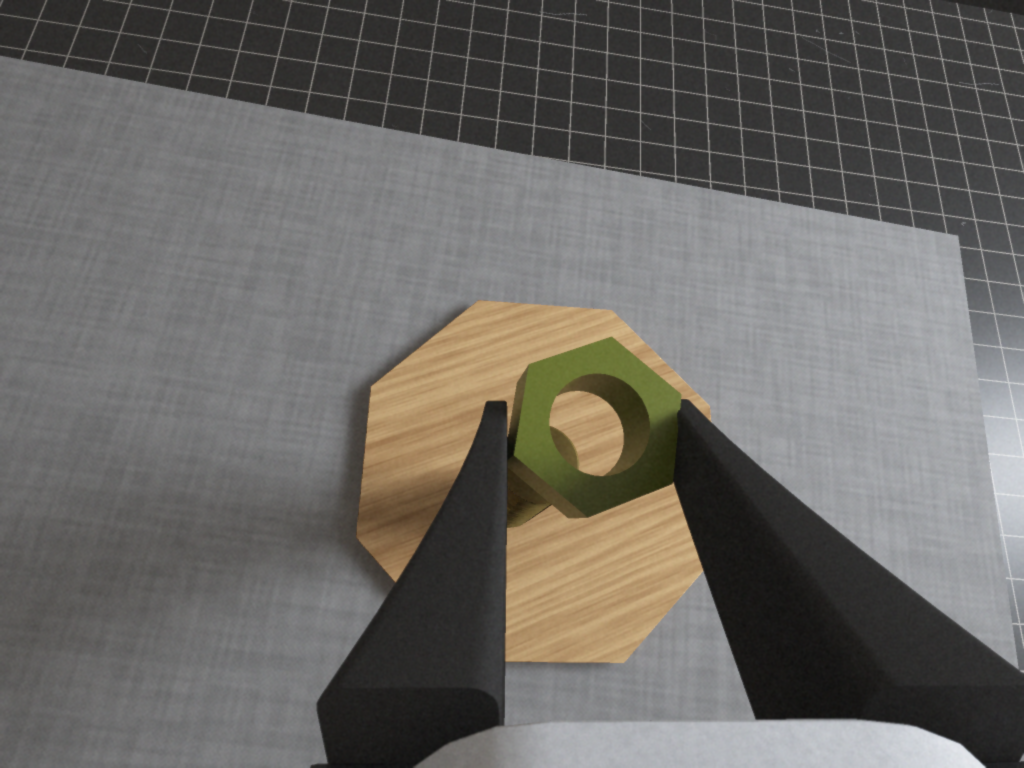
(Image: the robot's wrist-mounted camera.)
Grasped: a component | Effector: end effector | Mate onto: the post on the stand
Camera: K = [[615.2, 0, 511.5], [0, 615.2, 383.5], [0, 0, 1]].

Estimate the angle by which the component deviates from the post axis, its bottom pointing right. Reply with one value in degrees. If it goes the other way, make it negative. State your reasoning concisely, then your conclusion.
Bottom at [579, 435]
20 mm back along its center line: [599, 424]
If it were straight, that would be at [598, 416]
The difference has a component of 0.7 px right
At about 4.08 px/mm, that's 0.7 / 4.08 = 0.2 mm
Its tail end leans asin(0.2 / 20) = 1° that way, so its bottom points left
Answer: -1
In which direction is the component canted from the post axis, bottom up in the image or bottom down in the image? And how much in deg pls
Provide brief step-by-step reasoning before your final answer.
Bottom at [579, 435]
20 mm back along its center line: [599, 424]
If it were straight, that would be at [598, 416]
The difference has a component of 7.7 px down in the image
At about 4.05 px/mm, that's 7.7 / 4.05 = 1.9 mm
Its tail end leans asin(1.9 / 20) = 5° that way, so its bottom points up in the image
Answer: Up, 5°
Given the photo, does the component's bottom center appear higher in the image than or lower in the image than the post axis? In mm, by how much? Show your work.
Bottom at [579, 435], post at [540, 462]
Gap along the axis ≈ 13.3 mm
Pushed straight on, it lands at [568, 446]
Its miss has a component of 16.8 px up in the image
Scale that way ≈ 3.42 px/mm
Offset = 16.8 / 3.42 = 4.9 mm
Answer: Higher, 4.9 mm
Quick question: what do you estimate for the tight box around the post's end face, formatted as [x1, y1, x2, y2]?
[502, 425, 577, 500]
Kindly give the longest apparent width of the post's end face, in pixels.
76 px
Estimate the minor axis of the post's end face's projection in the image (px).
73 px
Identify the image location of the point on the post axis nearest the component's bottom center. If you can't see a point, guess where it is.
[549, 452]
